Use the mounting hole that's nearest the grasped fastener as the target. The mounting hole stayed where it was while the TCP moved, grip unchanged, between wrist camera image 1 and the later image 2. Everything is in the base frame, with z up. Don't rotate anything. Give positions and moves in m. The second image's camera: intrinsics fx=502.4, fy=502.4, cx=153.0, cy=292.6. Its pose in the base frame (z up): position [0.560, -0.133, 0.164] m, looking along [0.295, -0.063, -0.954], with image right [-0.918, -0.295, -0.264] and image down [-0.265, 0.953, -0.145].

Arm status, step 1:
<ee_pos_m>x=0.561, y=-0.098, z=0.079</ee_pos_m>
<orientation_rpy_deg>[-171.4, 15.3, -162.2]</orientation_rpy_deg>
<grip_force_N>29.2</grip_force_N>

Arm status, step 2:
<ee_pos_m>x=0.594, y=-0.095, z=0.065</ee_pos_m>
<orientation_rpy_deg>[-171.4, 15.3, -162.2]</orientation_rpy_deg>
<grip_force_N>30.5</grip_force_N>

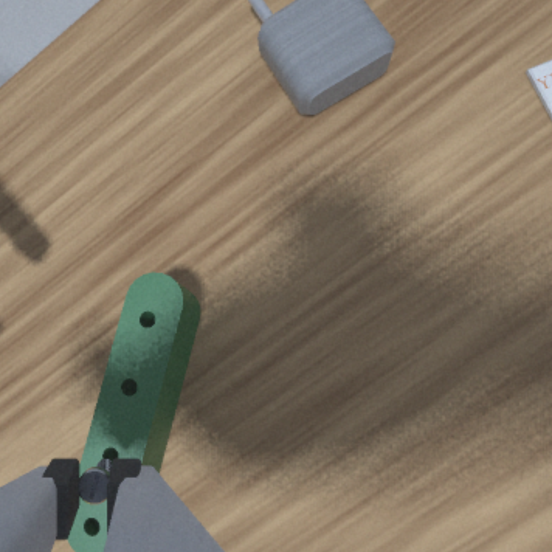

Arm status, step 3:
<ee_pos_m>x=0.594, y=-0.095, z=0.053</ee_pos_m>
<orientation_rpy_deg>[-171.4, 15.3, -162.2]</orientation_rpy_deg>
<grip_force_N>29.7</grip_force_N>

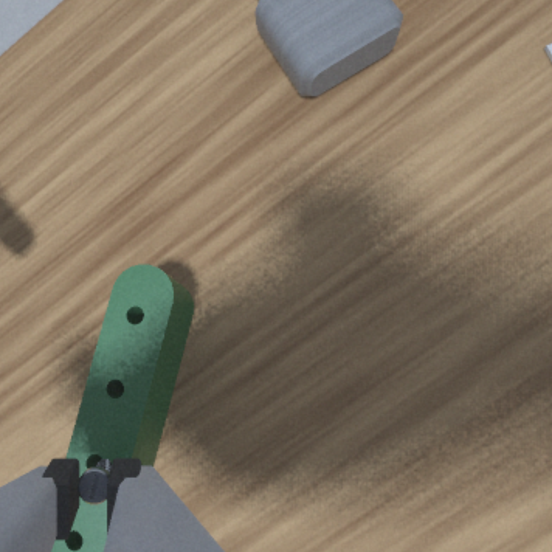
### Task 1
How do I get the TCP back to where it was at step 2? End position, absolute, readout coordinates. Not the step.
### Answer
x=0.594, y=-0.095, z=0.065
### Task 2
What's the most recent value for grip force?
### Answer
29.7 N
